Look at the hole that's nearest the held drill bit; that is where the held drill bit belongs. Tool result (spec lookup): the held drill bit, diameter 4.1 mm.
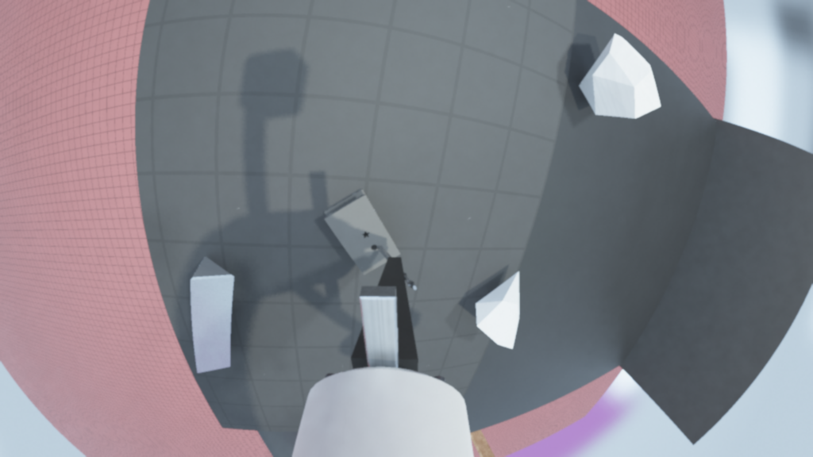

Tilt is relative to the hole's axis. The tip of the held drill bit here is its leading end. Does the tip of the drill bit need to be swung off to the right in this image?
Yes.

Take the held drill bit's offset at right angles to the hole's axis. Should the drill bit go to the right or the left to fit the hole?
It should go to the left.

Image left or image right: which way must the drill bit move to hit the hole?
Image left

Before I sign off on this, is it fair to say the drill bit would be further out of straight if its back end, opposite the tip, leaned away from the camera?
Yes

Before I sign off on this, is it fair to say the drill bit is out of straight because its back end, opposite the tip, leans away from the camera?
Yes
